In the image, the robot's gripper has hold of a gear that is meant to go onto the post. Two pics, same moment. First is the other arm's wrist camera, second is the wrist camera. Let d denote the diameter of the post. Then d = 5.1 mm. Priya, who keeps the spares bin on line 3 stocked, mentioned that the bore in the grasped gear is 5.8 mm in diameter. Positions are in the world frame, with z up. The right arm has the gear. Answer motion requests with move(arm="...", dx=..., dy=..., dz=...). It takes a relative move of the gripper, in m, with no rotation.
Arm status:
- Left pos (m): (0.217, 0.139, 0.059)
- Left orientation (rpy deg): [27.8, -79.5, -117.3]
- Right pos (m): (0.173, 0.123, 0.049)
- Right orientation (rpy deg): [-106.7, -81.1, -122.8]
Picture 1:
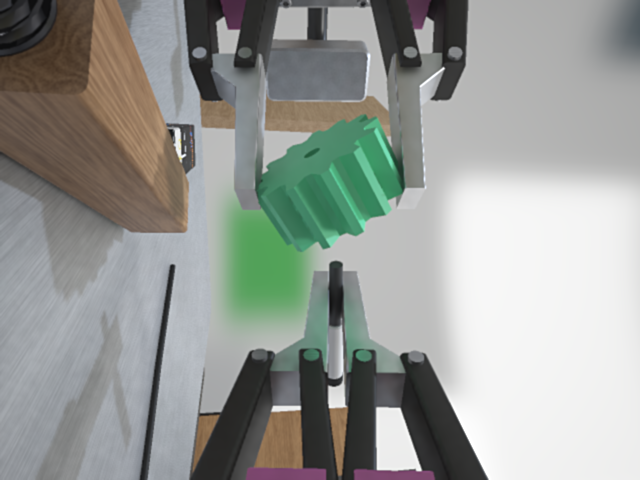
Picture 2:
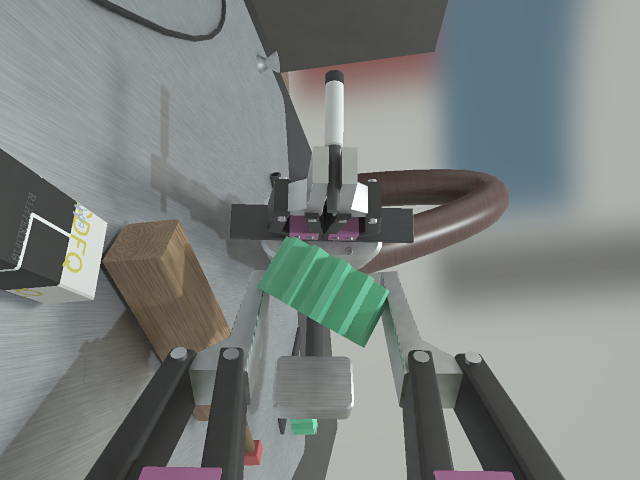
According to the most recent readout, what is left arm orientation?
[27.8, -79.5, -117.3]
